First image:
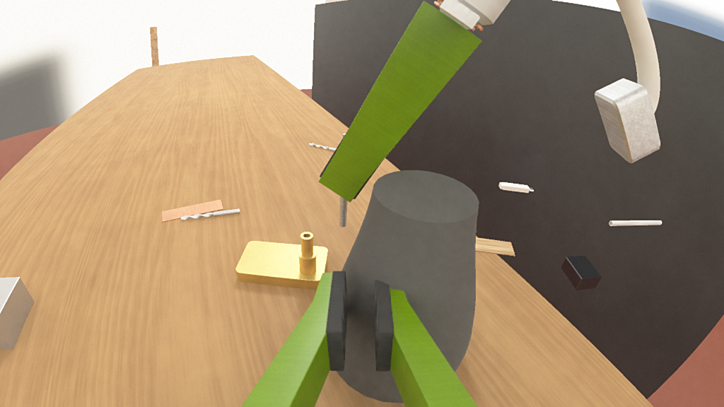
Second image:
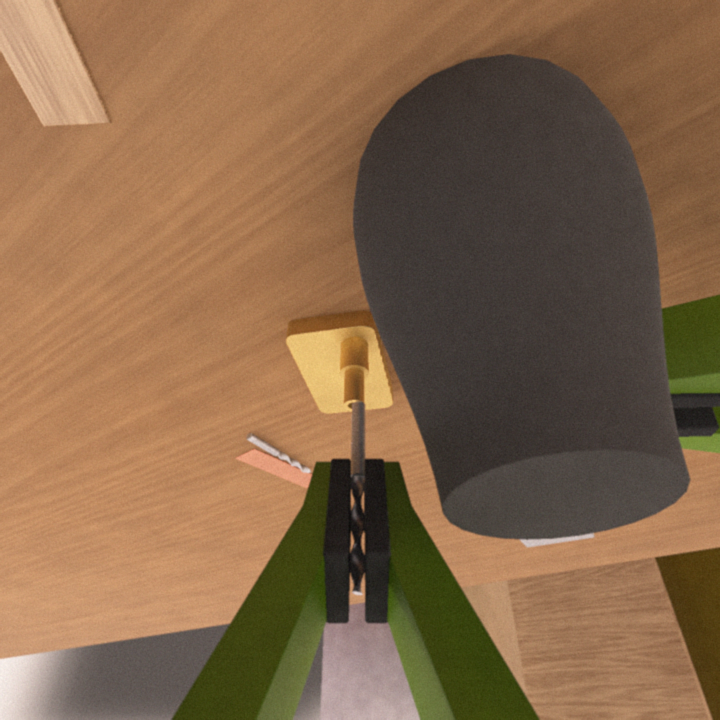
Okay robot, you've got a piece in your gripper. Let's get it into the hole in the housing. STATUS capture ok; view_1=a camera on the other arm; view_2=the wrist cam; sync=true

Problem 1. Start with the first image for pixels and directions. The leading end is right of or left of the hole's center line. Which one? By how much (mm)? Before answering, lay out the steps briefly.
Leading end at (342, 225), hole at (306, 235)
Gap along the axis ≈ 15.3 mm
Pushed straight in, it lands at (341, 244)
Its miss has a component of 35.0 px right
Scale that way ≈ 1.48 px/mm
Offset = 35.0 / 1.48 = 23.6 mm
So: Right, 23.6 mm
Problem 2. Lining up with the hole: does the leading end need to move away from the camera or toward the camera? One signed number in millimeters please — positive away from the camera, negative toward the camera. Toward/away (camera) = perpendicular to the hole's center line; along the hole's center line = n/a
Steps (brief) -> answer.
The first image: leading end at (342, 225), hole at (306, 235)
The second image: leading end at (358, 404), hole at (354, 405)
Let g be the gap along the axis, d the offset away from the first image's camera, and s the offset to the right in the first image
s ≈ 23.7 mm
In the first image it looks 5.8 mm out along the axis: 0.81 g + 0.59 d - 0.04 s = 5.8
In the second image it looks 1.7 mm across the axis (right is positive): -0.95 d - 0.32 s = 1.7
Solving: g = 15.4 mm, d = -9.8 mm
So: 9.8
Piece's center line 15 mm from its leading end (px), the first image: (343, 205)
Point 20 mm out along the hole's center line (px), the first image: (306, 210)
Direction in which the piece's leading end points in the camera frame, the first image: [-0.07, 0.86, 0.50]
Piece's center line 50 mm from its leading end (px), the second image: (357, 551)
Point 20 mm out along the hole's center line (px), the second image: (353, 449)
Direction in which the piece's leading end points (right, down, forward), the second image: [0.01, -0.79, 0.61]
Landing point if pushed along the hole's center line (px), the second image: (358, 368)
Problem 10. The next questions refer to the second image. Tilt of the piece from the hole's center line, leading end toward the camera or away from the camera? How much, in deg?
0 degrees
